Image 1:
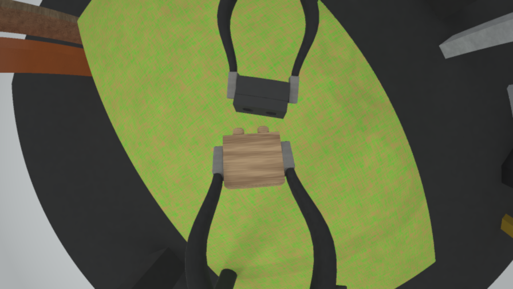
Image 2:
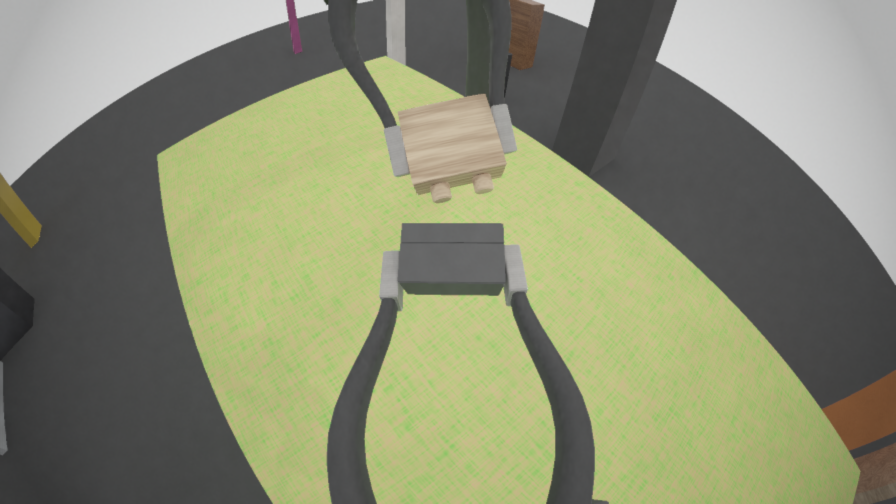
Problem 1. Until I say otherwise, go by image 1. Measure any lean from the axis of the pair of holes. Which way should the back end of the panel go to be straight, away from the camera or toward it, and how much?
Away from the camera, 14 degrees.

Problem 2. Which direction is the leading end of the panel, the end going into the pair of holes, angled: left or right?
left

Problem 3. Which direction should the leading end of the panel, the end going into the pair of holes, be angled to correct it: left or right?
right

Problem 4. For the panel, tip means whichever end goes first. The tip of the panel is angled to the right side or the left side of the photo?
It is angled to the left side.

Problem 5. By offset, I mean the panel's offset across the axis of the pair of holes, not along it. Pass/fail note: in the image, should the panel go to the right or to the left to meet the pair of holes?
To the right

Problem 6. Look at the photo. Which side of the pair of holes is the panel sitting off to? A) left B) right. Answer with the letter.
A

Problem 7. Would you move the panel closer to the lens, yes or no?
No
